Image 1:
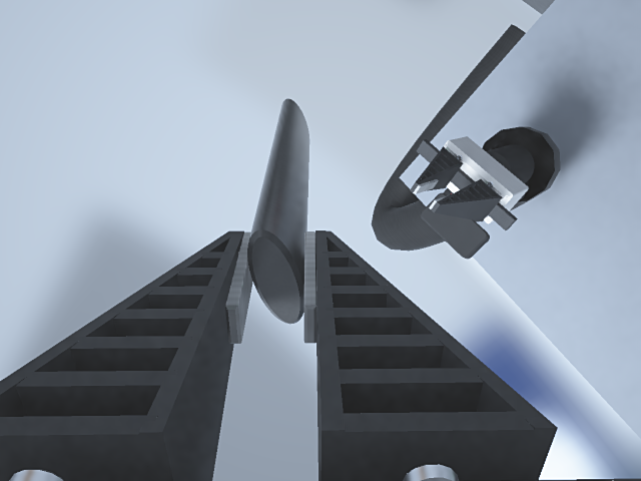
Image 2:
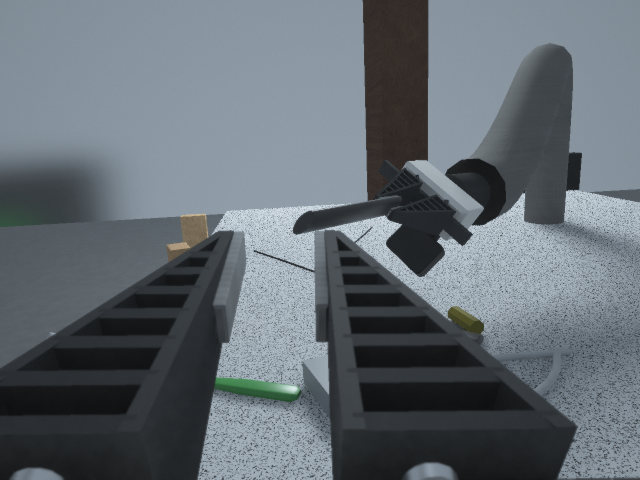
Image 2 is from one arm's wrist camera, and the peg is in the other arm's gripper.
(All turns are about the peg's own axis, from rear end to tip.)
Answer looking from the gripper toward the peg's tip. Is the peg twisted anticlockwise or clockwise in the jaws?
anticlockwise

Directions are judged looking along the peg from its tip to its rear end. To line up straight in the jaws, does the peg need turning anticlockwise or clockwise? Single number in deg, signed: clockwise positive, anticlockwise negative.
-15

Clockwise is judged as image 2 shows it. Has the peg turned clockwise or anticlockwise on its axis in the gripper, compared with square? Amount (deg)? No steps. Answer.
clockwise, 15°

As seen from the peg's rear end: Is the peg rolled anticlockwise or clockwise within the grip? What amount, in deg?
anticlockwise, 15°
